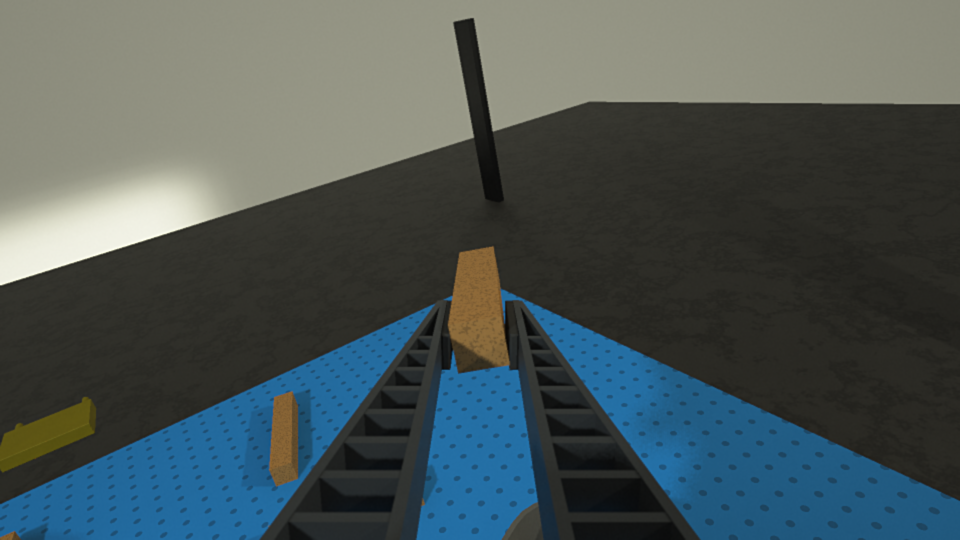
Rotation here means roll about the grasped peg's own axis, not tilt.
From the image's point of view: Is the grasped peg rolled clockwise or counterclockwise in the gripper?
Counterclockwise
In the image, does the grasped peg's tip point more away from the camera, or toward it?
Away
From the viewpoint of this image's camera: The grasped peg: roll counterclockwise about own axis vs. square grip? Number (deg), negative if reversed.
10
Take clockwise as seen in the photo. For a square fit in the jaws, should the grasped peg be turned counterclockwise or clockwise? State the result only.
Clockwise
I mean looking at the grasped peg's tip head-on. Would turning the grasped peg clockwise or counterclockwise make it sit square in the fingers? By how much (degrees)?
10° counterclockwise
